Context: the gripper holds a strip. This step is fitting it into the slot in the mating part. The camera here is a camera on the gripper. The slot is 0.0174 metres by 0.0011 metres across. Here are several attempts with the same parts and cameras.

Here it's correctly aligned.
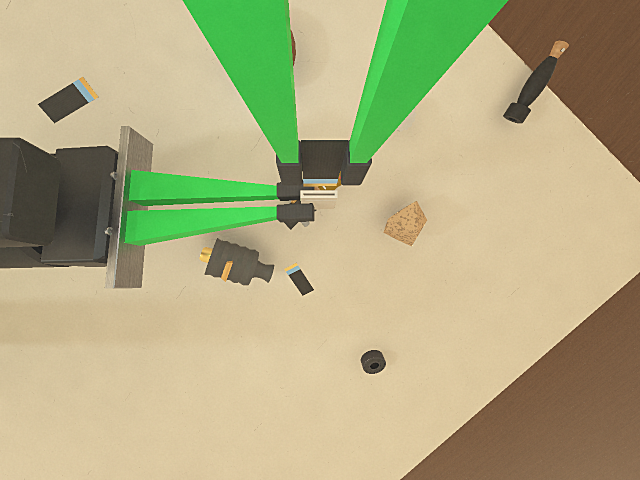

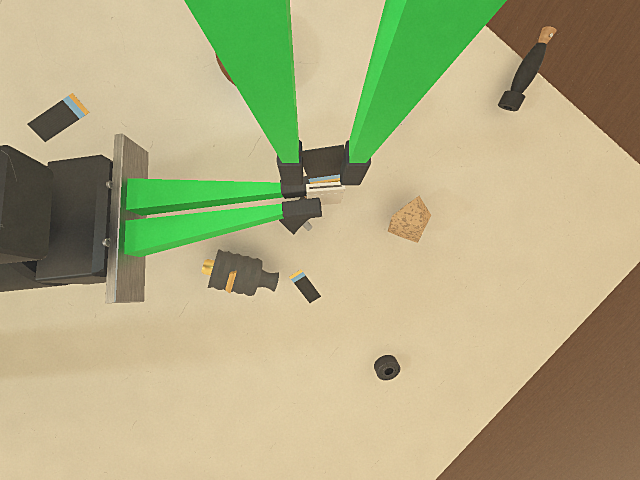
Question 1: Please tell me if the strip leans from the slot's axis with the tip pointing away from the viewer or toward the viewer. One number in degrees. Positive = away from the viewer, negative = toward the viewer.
10
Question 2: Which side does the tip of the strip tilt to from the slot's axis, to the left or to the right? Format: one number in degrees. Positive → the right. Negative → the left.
5
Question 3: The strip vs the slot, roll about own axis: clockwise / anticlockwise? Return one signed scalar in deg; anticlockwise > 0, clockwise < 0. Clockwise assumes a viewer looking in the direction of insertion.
2
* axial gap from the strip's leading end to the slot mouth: 7 mm
